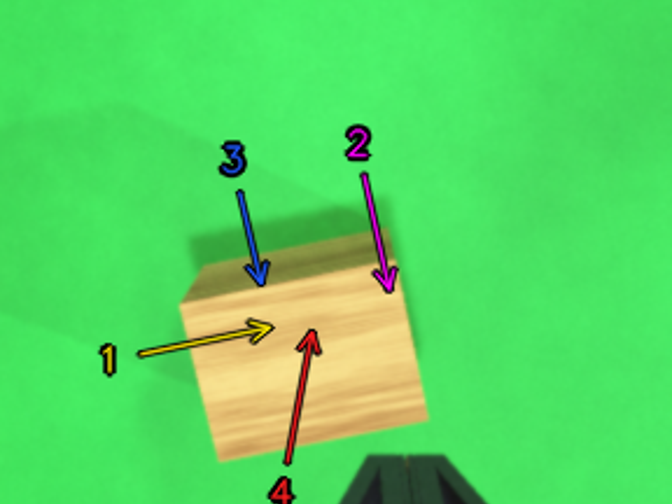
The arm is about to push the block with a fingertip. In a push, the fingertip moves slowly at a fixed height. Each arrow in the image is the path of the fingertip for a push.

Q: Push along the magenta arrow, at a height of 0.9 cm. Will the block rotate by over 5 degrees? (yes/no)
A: yes

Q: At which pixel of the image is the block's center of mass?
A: [308, 337]

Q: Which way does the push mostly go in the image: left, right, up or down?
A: down
